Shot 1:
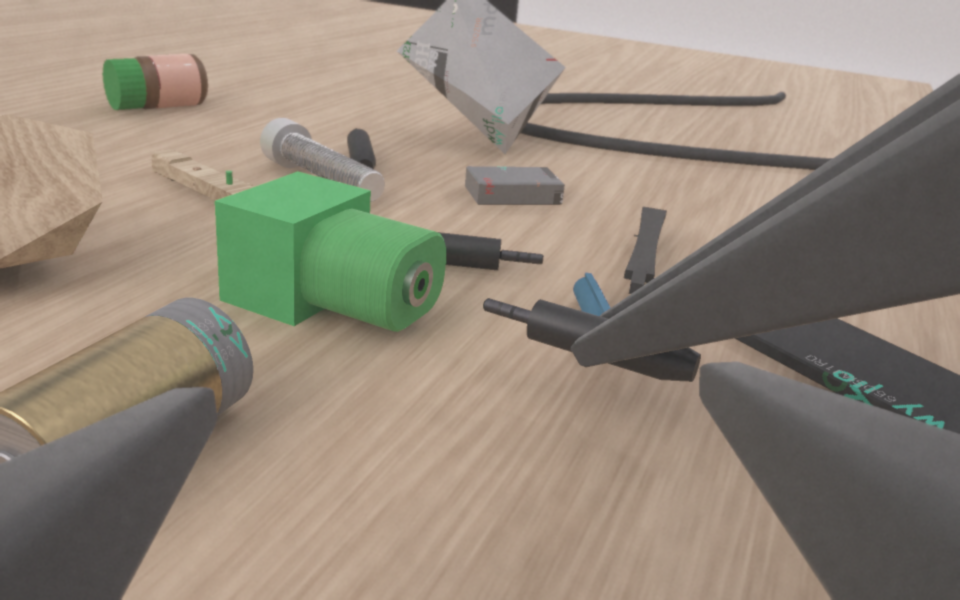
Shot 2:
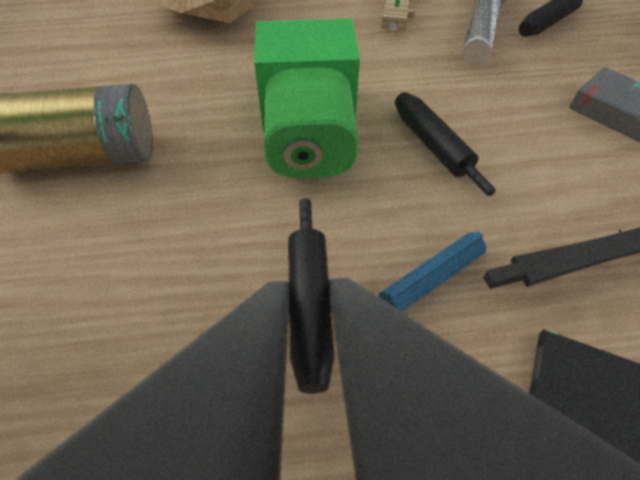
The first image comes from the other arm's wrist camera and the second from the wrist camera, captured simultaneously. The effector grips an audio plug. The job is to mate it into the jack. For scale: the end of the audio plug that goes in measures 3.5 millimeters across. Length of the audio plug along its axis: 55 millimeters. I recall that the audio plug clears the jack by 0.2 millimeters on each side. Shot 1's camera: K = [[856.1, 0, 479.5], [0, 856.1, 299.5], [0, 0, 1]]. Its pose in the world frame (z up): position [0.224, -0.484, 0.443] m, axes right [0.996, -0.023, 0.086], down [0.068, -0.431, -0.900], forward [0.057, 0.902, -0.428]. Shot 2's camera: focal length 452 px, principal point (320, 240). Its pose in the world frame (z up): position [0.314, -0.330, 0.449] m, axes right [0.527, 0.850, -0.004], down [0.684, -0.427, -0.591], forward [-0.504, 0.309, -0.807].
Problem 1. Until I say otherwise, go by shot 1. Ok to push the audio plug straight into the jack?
Yes. It's lined up and straight, so guide it straight in.
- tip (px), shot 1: (485, 303)
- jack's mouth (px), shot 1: (421, 284)
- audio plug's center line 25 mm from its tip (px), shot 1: (576, 331)
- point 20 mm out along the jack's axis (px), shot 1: (489, 305)
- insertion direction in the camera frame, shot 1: [-0.88, -0.27, 0.38]
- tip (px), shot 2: (305, 200)
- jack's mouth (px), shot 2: (303, 155)
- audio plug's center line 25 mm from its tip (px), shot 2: (308, 274)
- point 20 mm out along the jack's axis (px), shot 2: (305, 204)
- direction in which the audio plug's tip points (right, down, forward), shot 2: [-0.05, -0.81, 0.59]
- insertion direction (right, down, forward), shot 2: [-0.05, -0.81, 0.59]
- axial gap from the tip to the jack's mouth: 18.8 mm
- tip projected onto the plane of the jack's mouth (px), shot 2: (303, 155)
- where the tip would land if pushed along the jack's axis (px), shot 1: (421, 284)
